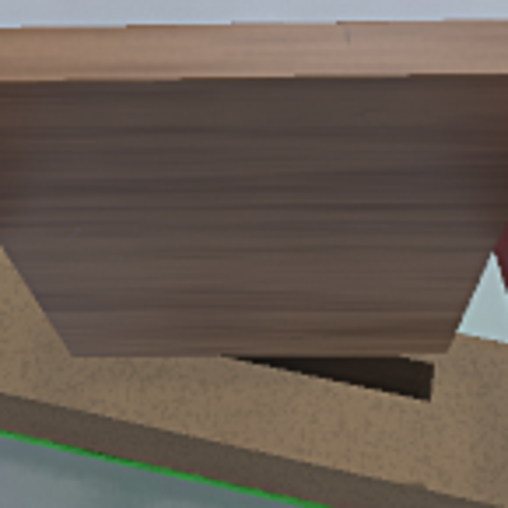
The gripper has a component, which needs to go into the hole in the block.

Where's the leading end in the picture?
(258, 337)

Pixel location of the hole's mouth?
(264, 346)

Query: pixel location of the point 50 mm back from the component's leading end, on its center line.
(249, 230)

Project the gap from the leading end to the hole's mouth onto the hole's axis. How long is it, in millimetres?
Hard to tell from nearly end-on: roughly 11 to 33 mm. A look from the side would help.

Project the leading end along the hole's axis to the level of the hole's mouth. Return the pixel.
(257, 371)

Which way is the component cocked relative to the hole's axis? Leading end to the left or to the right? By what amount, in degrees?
right, 2 deg

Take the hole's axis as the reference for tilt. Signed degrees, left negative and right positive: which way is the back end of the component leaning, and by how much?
-2°

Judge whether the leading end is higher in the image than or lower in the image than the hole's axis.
lower

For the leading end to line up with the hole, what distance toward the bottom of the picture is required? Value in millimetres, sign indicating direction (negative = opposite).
-4

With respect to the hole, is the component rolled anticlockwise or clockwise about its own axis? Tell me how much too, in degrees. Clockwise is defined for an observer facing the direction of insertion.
anticlockwise, 12 deg
